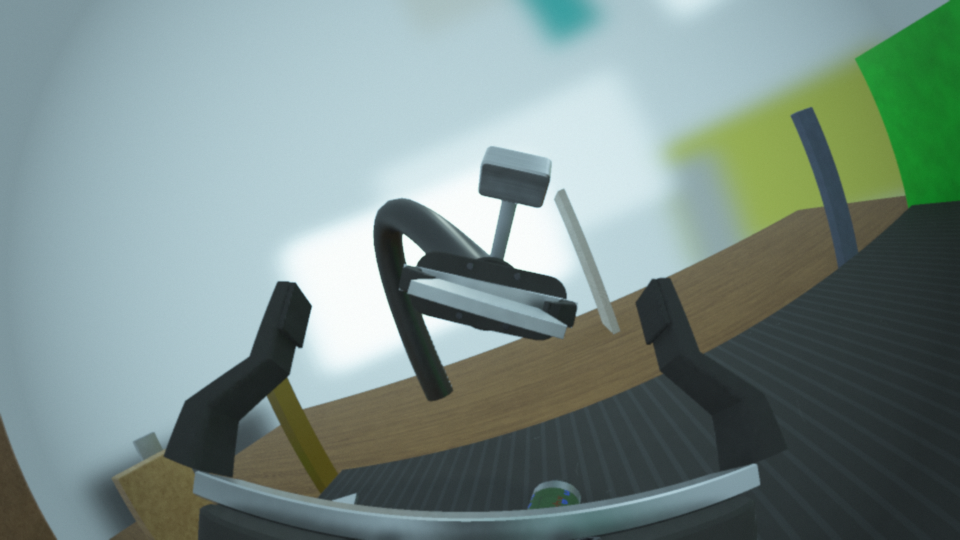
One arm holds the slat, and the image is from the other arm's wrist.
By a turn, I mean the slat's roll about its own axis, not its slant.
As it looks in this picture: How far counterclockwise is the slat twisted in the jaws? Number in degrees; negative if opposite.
-4
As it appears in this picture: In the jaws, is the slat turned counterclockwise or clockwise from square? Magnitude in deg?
Clockwise, 4°
